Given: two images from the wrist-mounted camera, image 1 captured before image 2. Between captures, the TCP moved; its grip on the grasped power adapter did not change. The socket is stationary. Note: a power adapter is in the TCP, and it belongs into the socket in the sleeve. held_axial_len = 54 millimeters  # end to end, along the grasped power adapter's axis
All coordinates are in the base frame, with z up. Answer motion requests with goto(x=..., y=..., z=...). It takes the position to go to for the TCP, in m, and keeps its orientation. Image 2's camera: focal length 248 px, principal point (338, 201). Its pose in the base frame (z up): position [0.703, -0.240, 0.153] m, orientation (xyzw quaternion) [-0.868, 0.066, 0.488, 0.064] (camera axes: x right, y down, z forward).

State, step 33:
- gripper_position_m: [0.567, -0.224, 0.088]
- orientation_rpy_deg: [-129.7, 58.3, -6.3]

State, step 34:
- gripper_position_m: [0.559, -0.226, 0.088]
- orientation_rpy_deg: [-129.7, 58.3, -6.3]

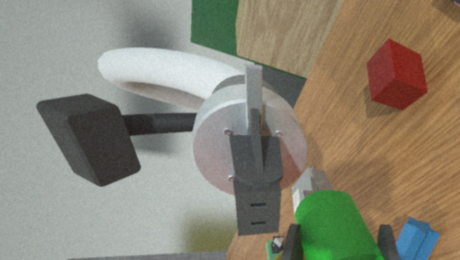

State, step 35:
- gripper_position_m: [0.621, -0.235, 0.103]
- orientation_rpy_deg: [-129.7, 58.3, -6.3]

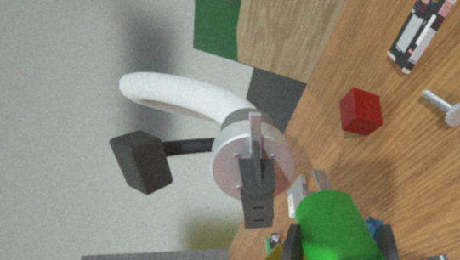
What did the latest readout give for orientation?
[-129.7, 58.3, -6.3]

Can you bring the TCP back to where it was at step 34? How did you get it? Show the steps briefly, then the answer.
Now at [0.621, -0.235, 0.103]
Move by [-0.062, 0.009, -0.015]
x: 0.621 - 0.062 = 0.559
y: -0.235 + 0.009 = -0.226
z: 0.103 - 0.015 = 0.088
Answer: goto(x=0.559, y=-0.226, z=0.088)
